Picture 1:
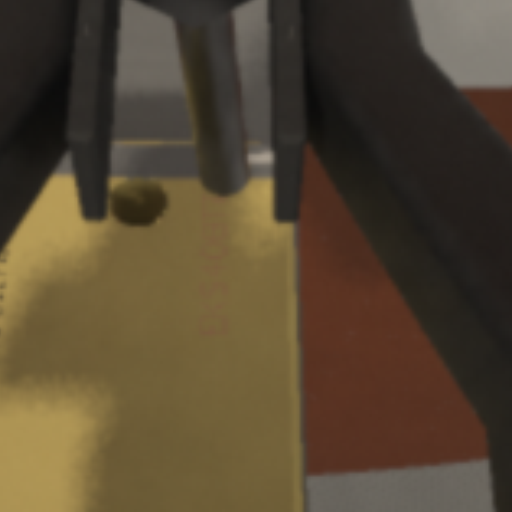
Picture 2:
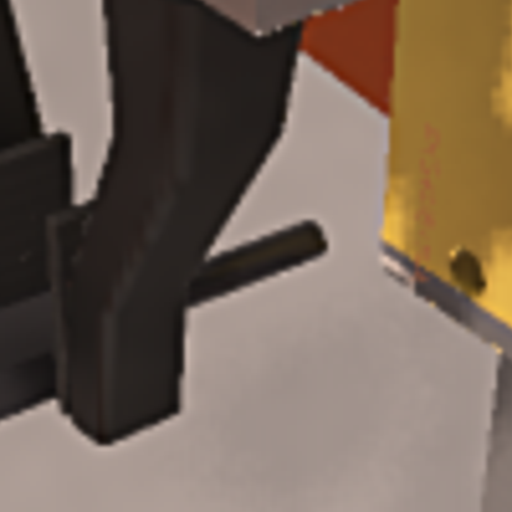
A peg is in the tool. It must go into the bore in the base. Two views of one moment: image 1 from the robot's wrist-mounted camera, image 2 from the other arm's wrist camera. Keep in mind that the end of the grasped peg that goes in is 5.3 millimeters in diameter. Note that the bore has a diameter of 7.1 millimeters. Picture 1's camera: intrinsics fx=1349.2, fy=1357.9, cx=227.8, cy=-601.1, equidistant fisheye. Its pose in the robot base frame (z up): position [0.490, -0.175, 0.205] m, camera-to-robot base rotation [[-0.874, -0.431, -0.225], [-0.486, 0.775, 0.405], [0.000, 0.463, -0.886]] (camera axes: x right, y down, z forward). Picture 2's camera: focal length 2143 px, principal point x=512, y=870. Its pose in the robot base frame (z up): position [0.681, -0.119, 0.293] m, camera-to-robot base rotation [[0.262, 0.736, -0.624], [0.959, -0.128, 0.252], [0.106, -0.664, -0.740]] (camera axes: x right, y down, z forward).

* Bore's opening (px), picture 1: x=137, y=200
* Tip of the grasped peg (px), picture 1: x=224, y=175
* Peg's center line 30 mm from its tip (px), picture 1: x=205, y=33
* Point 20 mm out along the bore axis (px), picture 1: x=129, y=117
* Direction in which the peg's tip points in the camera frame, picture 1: [0.05, 0.85, 0.52]
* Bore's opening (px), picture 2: x=466, y=274
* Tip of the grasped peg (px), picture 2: x=313, y=238
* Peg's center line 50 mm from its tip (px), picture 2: x=23, y=351
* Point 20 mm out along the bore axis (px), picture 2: x=362, y=321
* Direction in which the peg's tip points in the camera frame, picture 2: [0.66, -0.45, 0.60]
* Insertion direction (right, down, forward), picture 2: [0.71, -0.47, 0.52]
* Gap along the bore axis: 20 mm
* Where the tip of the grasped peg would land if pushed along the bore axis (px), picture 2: x=420, y=194
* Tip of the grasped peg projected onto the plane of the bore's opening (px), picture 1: x=225, y=255
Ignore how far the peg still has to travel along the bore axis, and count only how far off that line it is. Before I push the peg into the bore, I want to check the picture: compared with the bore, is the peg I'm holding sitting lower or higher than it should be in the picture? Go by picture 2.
higher
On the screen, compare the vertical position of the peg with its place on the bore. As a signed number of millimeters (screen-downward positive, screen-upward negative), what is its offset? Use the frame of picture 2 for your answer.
-13 mm
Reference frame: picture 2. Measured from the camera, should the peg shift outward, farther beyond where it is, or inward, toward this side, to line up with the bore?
Inward
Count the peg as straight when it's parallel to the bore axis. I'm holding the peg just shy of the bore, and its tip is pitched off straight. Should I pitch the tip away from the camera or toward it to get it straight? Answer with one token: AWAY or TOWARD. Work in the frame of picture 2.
TOWARD
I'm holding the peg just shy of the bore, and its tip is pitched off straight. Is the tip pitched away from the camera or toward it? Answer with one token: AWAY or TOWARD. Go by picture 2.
AWAY
